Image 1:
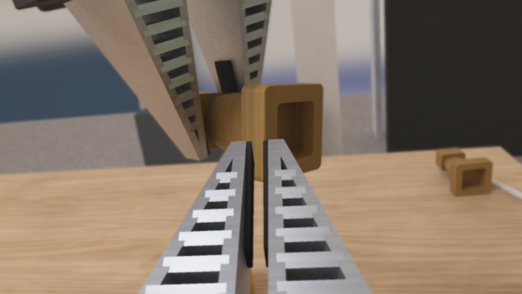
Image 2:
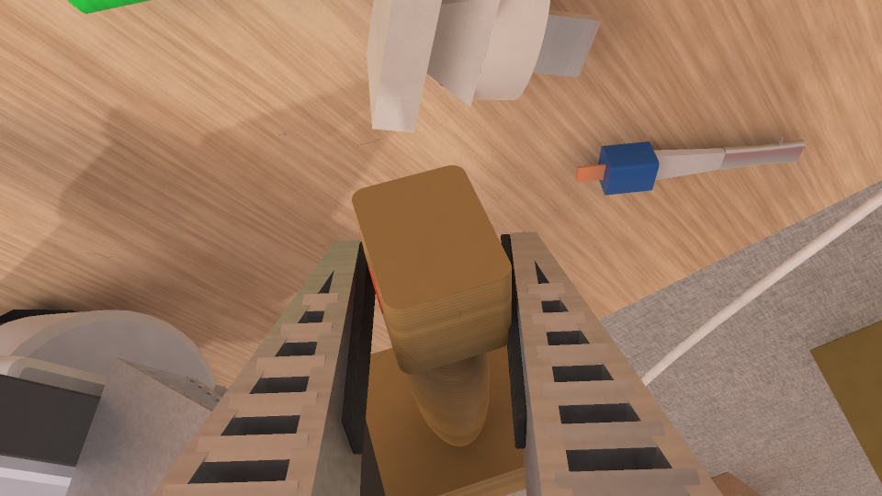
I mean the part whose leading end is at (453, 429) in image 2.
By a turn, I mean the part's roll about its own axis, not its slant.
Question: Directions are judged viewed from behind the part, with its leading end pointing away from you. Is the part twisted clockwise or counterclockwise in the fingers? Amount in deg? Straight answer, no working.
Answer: Counterclockwise, 17°
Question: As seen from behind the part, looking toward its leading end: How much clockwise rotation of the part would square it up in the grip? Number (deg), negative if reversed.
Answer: +17
